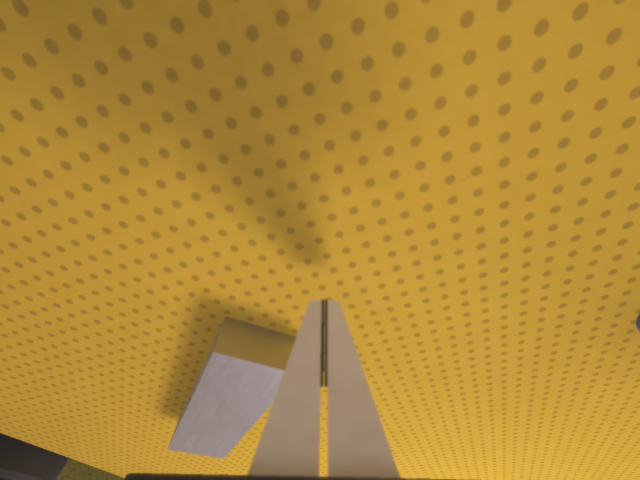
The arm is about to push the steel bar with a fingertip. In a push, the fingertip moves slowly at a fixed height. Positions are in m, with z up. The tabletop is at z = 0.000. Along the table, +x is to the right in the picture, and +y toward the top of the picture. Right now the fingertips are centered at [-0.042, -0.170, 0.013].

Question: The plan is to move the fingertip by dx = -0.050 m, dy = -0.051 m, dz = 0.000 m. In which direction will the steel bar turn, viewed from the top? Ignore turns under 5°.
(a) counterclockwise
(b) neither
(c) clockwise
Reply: a

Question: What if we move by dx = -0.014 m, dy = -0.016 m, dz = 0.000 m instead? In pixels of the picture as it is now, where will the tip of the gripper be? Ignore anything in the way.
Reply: [290, 328]

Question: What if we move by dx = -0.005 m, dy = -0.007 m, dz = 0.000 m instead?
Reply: [311, 315]

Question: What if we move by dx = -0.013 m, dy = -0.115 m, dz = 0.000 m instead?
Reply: [302, 421]
